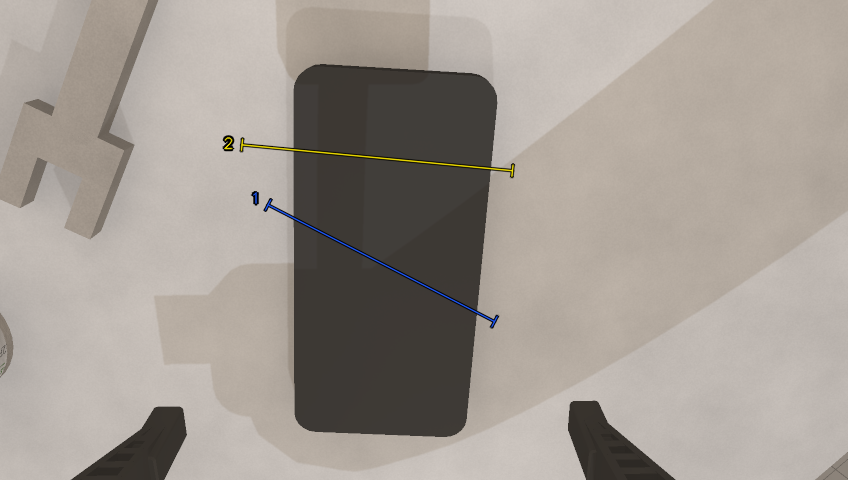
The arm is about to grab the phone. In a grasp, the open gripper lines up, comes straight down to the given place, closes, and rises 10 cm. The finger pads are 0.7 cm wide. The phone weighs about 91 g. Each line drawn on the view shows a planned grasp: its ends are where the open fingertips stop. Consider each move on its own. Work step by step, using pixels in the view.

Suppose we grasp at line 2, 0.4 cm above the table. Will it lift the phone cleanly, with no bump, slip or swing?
Open fingertips: (241, 144) and (512, 170)
Way in: clear.
The fingers overlap it by 0.5 cm from their tips.
Width at the pads: 7.6 cm
Once gripped, the pads press on it about 5° from head-on.
Weight: about 91 g
Center of mass: (388, 266), 4.5 cm horizontally from the middle of where it's gripped
The pads can hold that.
Answer: Yes.

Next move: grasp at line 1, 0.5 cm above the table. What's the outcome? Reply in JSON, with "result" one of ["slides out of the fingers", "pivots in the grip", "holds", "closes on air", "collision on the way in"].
Open fingertips: (268, 204) and (494, 321)
Way in: clear.
The fingers overlap it by 0.4 cm from their tips.
Width at the pads: 8.8 cm
Once gripped, the pads press on it about 25° from head-on.
Weight: about 91 g
Center of mass: (388, 266), 0.0 cm horizontally from the middle of where it's gripped
The pads can hold that.
Answer: {"result": "holds"}
